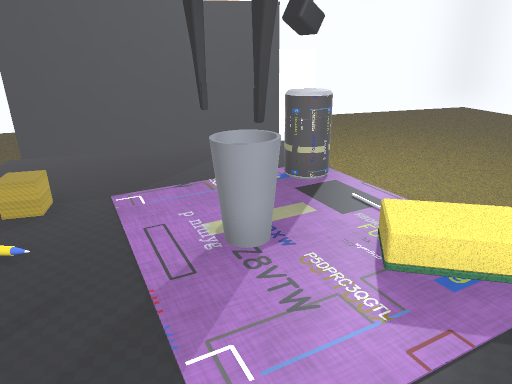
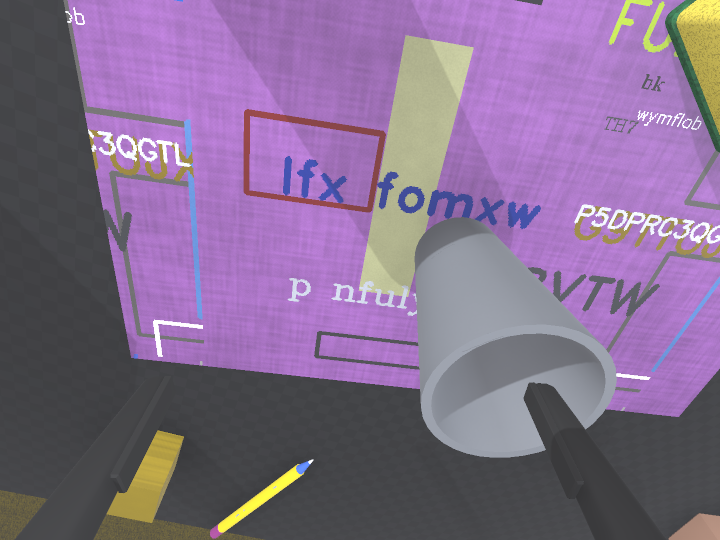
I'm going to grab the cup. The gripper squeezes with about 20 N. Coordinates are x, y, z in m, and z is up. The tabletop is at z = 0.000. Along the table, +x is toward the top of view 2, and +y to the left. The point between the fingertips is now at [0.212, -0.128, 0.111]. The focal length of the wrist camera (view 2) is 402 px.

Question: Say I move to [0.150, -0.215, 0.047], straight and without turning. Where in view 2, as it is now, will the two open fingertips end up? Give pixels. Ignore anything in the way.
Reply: [424, 373] and [624, 377]

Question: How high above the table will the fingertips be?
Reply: 0.047 m

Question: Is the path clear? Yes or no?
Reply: No

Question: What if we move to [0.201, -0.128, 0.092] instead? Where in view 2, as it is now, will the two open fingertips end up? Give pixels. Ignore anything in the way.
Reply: [202, 361] and [498, 367]

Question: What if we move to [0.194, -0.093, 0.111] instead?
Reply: [78, 424] and [404, 429]
